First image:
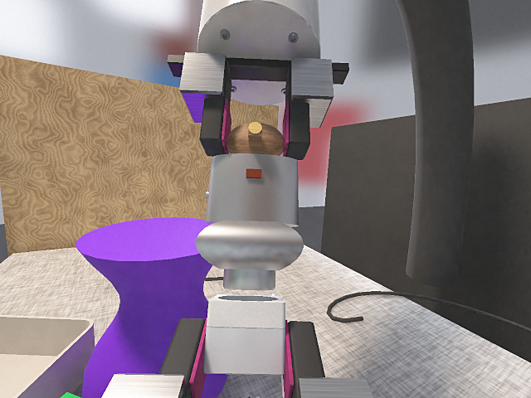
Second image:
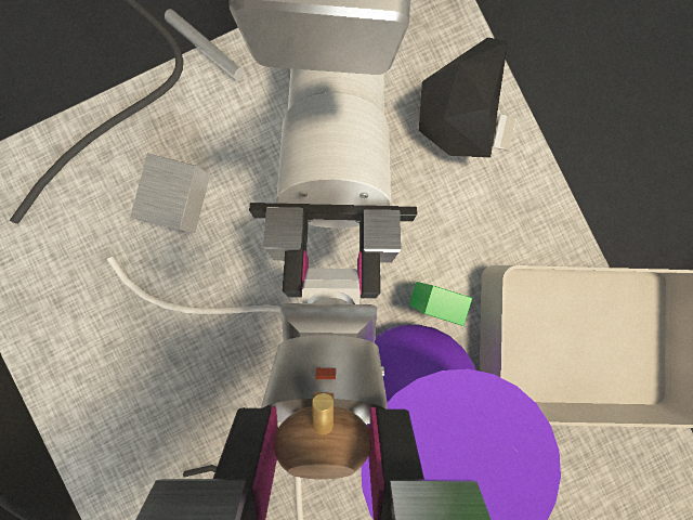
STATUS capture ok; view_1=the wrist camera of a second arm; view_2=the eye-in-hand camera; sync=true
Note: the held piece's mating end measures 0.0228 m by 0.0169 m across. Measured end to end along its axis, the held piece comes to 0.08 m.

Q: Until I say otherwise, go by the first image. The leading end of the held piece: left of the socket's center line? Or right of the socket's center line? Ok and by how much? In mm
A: 0.1 mm right

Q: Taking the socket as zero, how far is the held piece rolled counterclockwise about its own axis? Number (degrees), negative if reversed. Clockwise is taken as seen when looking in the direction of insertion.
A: 0

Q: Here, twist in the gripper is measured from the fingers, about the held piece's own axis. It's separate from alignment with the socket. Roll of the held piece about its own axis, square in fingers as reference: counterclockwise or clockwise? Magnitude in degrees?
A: 0 degrees
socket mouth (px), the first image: (248, 298)
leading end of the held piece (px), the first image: (249, 288)
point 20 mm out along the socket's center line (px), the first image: (250, 250)
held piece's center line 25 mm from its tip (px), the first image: (251, 231)
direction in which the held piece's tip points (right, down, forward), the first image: [-0.03, 0.96, -0.29]
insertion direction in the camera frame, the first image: [-0.03, 0.96, -0.29]
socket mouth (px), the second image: (331, 308)
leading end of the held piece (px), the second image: (330, 311)
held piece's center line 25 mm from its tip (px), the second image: (328, 343)
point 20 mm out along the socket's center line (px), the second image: (329, 331)
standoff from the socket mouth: 3.8 mm
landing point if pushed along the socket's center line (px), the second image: (330, 307)
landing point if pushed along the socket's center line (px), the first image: (248, 298)

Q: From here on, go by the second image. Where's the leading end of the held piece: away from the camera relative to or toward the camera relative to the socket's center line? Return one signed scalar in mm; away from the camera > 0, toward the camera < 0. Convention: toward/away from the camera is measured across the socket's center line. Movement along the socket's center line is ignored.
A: -0.6
